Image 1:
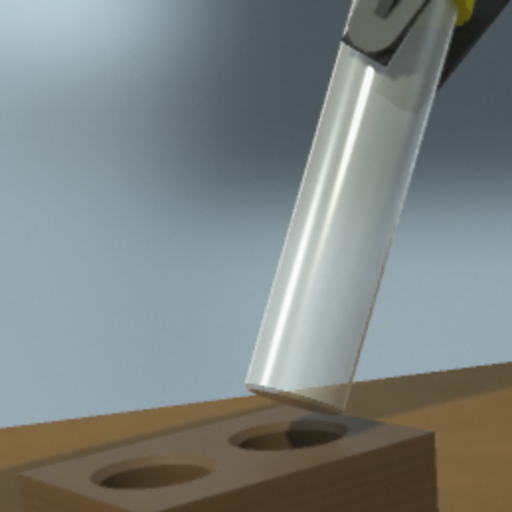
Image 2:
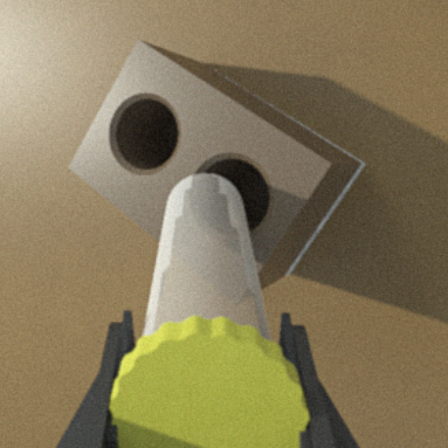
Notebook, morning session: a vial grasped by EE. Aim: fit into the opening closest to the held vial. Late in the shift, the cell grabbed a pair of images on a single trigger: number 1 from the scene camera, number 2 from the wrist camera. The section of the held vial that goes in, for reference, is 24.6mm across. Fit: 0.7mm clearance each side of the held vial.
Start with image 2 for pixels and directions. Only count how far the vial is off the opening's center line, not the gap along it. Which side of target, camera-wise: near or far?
Far.

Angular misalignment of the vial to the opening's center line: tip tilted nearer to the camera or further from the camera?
further

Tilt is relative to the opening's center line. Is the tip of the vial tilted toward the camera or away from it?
away

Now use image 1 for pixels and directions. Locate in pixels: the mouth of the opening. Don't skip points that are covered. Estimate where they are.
[288, 434]

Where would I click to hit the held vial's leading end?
[292, 402]

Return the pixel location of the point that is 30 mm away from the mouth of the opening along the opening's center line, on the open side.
[278, 312]

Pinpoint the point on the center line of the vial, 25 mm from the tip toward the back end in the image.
[321, 301]

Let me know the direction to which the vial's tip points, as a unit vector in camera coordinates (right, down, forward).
[-0.27, 0.96, 0.04]

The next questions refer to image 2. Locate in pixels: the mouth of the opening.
[229, 197]

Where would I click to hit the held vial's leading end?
[204, 209]

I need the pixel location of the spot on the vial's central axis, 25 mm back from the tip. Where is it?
[205, 237]

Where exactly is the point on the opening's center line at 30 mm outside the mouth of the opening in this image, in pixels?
[193, 202]

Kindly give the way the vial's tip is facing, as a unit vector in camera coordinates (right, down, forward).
[0.09, -0.21, 0.97]

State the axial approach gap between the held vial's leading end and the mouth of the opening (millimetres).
9.3

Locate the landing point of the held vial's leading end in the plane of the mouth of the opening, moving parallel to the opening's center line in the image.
[215, 207]

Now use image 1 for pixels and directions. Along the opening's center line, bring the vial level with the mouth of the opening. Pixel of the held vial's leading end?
[296, 440]

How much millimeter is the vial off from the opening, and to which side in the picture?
1.7 mm to the right

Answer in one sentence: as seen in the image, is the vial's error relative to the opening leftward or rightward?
Its error is rightward.
